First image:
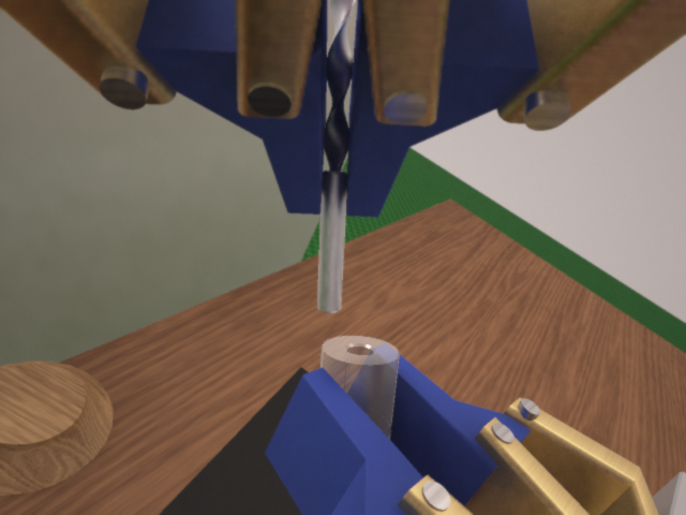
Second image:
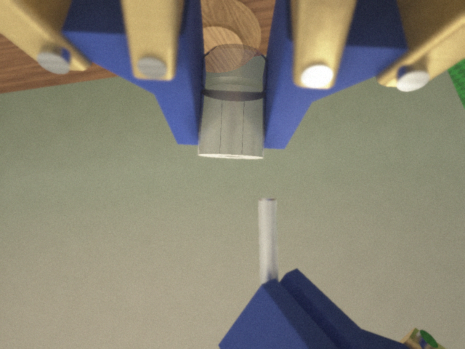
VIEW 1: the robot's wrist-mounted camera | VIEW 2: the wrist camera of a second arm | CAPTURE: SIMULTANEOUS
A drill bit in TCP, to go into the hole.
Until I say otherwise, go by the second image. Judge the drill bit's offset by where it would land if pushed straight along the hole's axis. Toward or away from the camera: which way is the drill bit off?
Away from the camera

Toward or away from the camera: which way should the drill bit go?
Toward the camera

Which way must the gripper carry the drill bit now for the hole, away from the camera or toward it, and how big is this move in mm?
Toward the camera, 1.6 mm.

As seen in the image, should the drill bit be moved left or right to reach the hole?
Left

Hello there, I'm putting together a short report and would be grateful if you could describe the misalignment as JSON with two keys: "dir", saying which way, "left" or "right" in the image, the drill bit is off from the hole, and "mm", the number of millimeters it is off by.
{"dir": "right", "mm": 9.1}

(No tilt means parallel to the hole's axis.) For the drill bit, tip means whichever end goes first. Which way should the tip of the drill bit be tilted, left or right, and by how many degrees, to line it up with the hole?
Right, 4 degrees

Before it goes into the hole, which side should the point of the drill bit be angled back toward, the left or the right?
It should be angled back toward the right.
